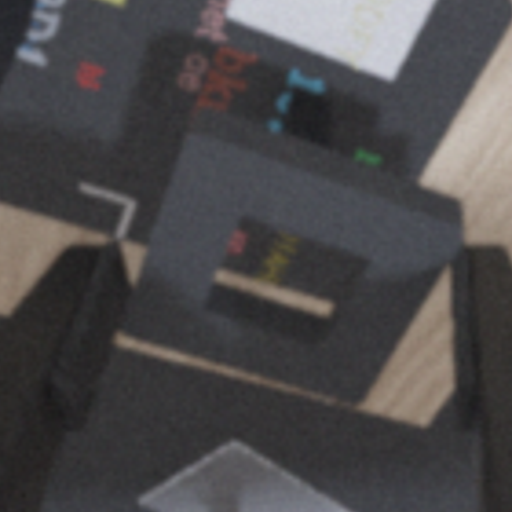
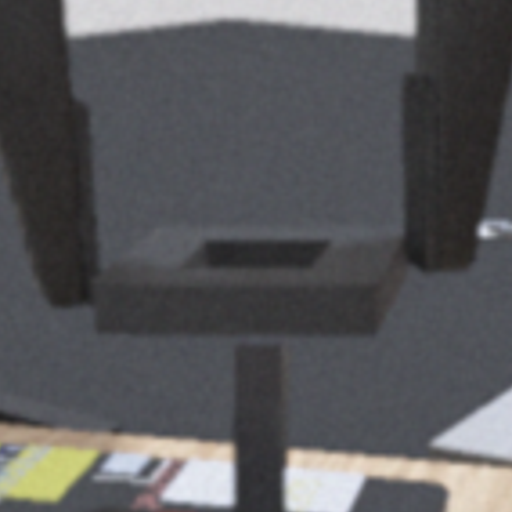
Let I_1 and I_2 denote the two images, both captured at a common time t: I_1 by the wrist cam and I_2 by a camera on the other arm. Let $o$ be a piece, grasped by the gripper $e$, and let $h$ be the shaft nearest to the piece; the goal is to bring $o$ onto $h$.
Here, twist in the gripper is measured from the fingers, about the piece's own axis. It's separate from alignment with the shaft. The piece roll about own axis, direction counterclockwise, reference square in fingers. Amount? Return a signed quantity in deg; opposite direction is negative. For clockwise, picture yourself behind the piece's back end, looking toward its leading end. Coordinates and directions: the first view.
-24.3

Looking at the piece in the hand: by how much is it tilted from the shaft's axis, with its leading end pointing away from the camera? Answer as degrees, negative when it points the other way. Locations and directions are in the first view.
+1.2

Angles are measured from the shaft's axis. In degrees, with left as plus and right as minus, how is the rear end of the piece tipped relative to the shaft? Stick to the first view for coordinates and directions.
+3.4°

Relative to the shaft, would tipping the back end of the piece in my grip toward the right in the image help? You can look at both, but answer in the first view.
Yes

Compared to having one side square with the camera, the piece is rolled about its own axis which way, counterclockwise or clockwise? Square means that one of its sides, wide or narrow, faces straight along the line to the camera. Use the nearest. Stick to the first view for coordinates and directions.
Clockwise

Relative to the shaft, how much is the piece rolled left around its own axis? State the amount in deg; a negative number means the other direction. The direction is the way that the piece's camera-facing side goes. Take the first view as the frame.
+1.4
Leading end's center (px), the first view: [290, 253]
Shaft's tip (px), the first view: [299, 218]
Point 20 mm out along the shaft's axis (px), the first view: [293, 313]
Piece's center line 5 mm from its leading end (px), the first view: [286, 276]
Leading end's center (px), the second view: [258, 302]
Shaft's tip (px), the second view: [263, 338]
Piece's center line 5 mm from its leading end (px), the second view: [257, 267]
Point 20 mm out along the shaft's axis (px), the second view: [266, 199]
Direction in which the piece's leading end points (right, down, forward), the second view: [0.04, 0.95, 0.31]
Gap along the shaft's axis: 6 mm
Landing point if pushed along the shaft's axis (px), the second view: [258, 342]
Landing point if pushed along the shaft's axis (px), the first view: [292, 228]
